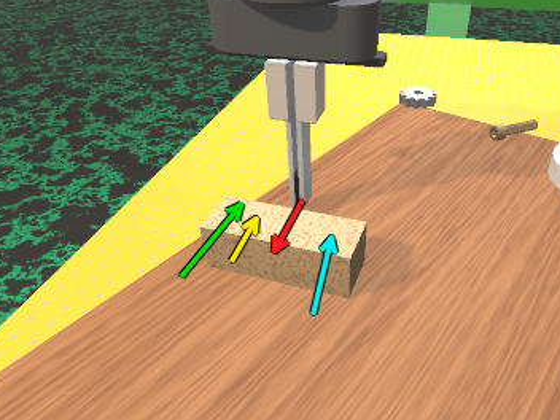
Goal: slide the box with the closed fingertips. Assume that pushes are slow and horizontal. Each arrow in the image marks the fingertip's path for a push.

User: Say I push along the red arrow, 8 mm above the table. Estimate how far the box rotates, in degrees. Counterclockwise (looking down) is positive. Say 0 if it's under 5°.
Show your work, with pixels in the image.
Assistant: The push goes from (301, 201) to (274, 250).
In the image, it goes mostly down.
The center of mass is at (285, 244). Projected to the push's height, it's at (285, 254).
The push's line passes left of the center of mass.
Pushing down, left of the center of mass, turns it counterclockwise.
Answer: 18
